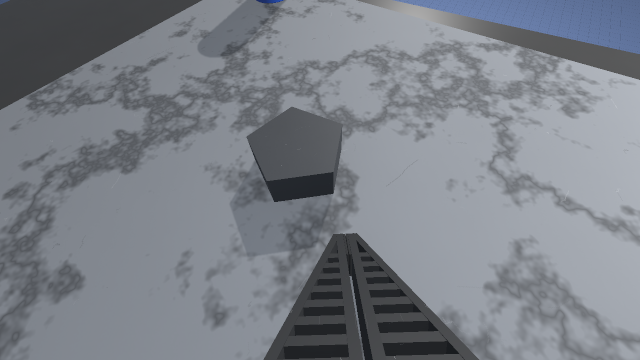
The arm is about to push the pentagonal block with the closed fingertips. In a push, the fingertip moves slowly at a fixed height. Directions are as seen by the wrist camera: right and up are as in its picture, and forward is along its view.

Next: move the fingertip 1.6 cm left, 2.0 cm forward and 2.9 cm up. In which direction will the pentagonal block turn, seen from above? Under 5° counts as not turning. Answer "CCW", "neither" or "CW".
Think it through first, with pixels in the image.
The push goes from (345, 243) to (310, 178).
In the image, it goes mostly up.
The center of mass is at (298, 154).
The push's line passes through the center of mass.
Pushing up, through the center of mass, slides it with almost no turn.
Answer: neither
